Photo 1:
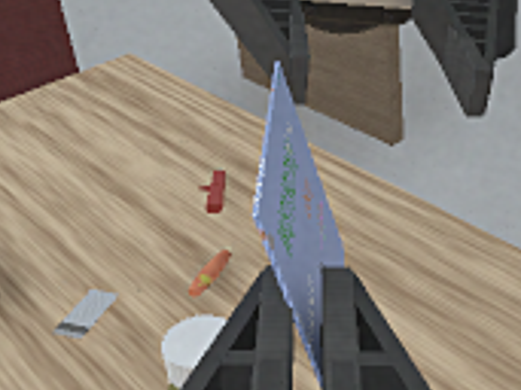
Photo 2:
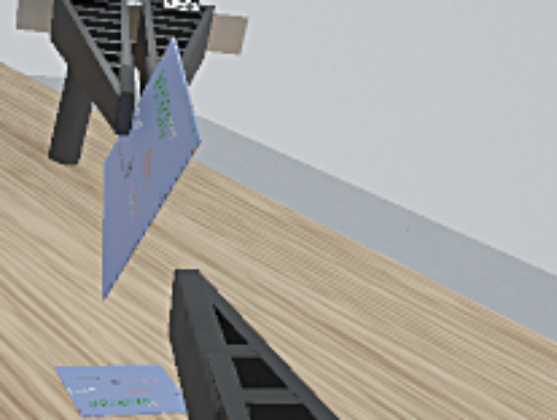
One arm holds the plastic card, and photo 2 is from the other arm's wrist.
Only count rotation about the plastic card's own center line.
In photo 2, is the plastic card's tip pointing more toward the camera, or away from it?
toward

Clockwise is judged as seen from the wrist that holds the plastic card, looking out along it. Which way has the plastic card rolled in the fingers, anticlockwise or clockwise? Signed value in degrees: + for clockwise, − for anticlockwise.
-19

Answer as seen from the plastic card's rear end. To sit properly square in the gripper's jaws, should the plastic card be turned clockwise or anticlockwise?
clockwise
